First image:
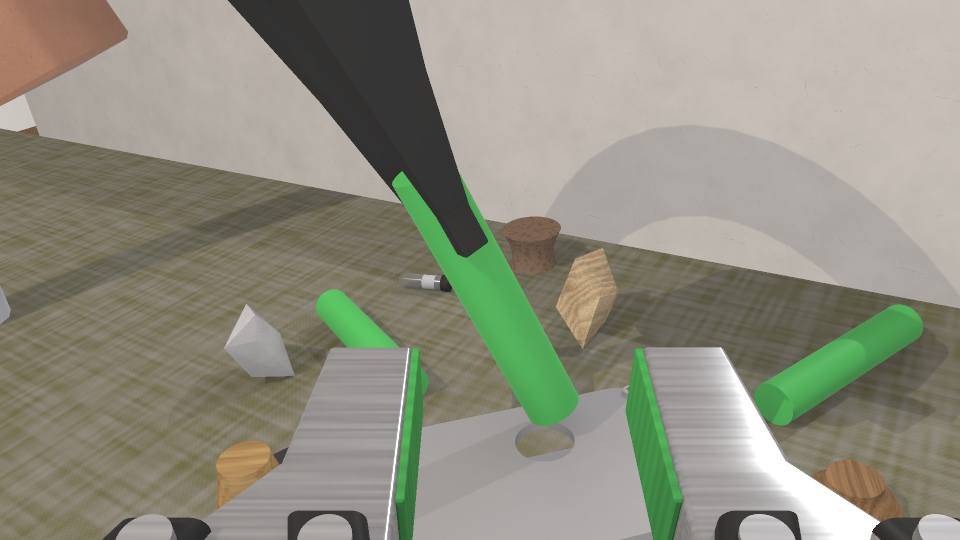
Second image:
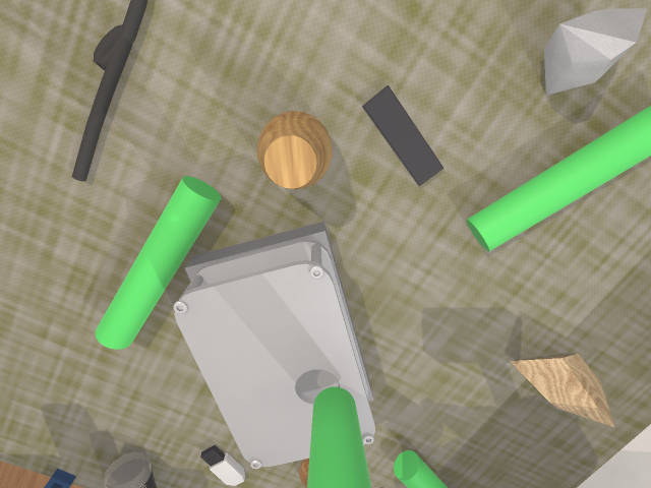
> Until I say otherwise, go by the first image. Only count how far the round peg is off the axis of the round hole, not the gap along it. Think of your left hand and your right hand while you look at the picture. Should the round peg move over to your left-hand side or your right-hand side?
It should move over to the left-hand side.
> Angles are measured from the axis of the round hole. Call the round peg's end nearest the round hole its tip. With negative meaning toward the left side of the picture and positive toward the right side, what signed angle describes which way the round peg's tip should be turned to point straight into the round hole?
-21°
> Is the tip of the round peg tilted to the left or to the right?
The tip is tilted to the right.
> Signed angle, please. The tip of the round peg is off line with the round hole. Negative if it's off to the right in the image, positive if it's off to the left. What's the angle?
-21°
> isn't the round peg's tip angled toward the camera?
no
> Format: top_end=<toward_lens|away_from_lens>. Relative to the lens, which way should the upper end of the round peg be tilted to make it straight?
top_end=away_from_lens
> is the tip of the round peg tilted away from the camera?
yes
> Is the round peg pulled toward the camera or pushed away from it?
pushed
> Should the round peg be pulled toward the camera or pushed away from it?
pulled
